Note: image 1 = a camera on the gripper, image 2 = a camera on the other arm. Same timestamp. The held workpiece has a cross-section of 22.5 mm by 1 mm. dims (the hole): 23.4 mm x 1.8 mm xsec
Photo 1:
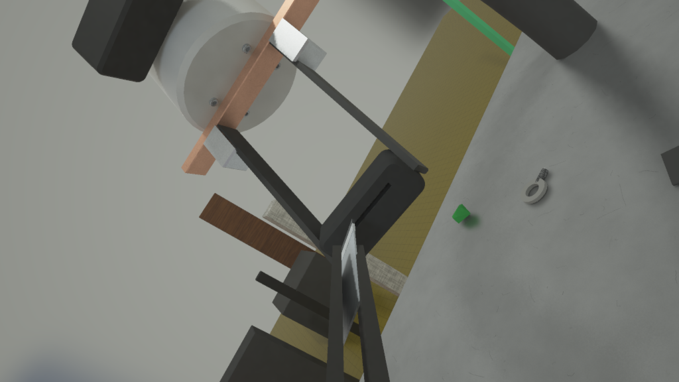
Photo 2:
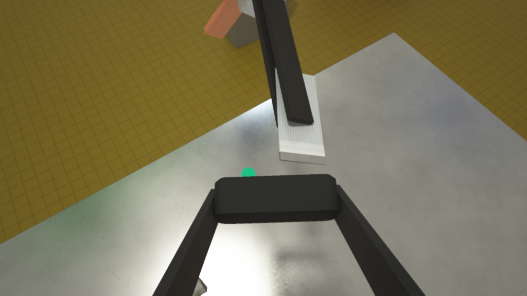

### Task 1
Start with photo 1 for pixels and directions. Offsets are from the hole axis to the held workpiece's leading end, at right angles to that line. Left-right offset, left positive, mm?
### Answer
13.0 mm
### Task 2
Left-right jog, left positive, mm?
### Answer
-13.0 mm
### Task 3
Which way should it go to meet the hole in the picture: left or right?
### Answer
Right
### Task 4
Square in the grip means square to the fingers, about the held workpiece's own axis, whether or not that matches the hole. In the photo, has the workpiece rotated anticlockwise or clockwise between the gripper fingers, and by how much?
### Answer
It has rotated 18° clockwise between the fingers.
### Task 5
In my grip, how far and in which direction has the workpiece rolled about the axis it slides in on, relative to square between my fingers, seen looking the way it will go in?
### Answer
18° clockwise
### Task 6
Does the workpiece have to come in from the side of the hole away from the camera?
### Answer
Yes
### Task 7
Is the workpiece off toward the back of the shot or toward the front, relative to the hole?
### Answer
Toward the back
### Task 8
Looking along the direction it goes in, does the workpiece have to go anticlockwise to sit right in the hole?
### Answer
No
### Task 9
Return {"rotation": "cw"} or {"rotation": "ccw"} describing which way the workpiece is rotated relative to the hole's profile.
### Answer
{"rotation": "ccw"}
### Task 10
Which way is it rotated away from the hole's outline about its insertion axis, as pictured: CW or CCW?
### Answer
CCW
